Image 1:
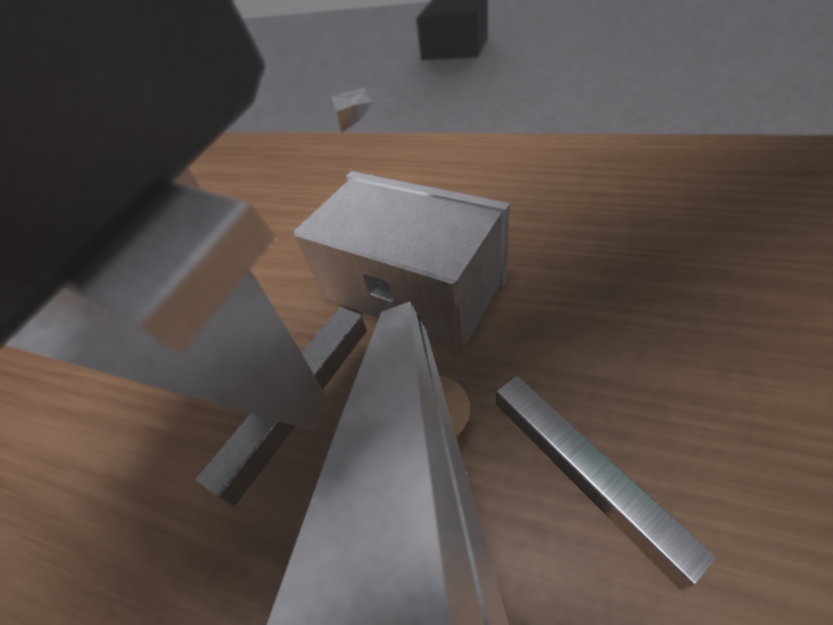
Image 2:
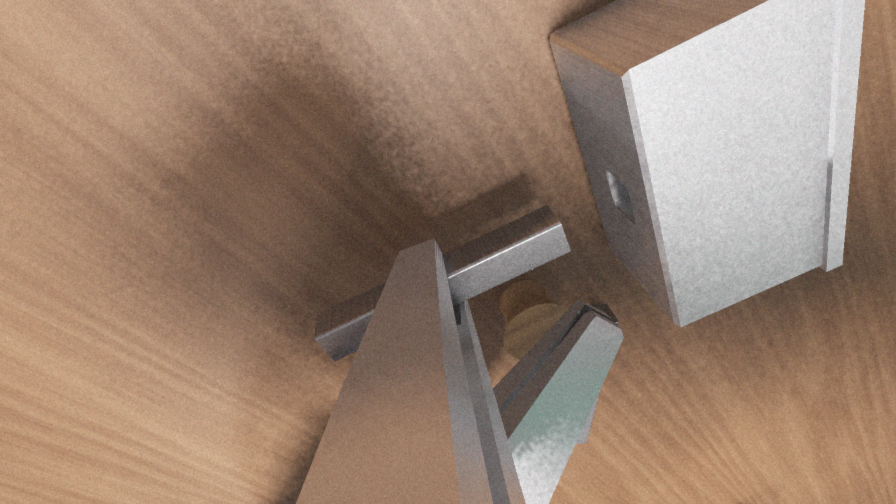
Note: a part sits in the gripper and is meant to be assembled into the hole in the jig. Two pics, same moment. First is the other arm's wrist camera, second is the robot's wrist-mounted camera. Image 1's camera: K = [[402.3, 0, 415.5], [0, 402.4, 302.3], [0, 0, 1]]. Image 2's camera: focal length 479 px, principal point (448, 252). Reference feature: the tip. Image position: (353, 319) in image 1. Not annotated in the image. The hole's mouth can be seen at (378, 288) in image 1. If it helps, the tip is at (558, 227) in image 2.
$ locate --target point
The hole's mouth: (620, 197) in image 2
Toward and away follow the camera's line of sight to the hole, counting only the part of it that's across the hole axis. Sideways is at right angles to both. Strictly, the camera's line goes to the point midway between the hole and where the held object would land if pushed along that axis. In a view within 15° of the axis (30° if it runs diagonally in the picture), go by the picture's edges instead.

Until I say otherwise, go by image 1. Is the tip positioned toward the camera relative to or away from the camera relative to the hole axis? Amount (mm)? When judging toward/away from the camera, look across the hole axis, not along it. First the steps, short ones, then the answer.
Image 1: tip at (353, 319), hole at (378, 288)
Image 2: tip at (558, 227), hole at (620, 197)
Let g be the gap along the axis, d the offset away from image 1's camera, and s the offset to the right in image 1
s ≈ 0.0 mm
In image 1 it looks 15.7 mm out along the axis: 0.87 g + 0.5 d = 15.7
In image 2 it looks 0.3 mm across the axis (down is positive): -0.96 d + 0.3 s = 0.3
Solving: g = 18.2 mm, d = -0.3 mm
Answer: toward, 0.3 mm
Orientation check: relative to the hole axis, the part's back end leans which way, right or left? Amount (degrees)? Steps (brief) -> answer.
Tip at (353, 319)
50 mm back along its center line: (266, 428)
If it were straight, that would be at (266, 428)
The difference has a component of 0.2 px right
At about 3.06 px/mm, that's 0.2 / 3.06 = 0.1 mm
Its back end leans asin(0.1 / 50) = 0° that way
Answer: 0 degrees
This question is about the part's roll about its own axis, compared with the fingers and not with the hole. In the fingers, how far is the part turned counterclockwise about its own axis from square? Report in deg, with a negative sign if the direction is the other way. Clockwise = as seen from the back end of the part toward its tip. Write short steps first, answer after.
Across its tip, its midline runs from (342, 315) to (364, 323)
Square in the fingers, that would run from (342, 315) to (364, 323)
So it's rolled about 0°
Answer: 0
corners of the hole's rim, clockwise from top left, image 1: (363, 273), (387, 281), (393, 302), (369, 293)
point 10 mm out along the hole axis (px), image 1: (365, 304)
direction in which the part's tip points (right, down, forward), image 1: [0.49, -0.70, 0.52]
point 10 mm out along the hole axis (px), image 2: (586, 213)
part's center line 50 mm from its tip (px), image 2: (395, 304)
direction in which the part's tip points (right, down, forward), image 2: [0.90, -0.43, -0.09]
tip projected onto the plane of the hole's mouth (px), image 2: (621, 198)
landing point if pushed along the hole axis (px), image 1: (378, 287)
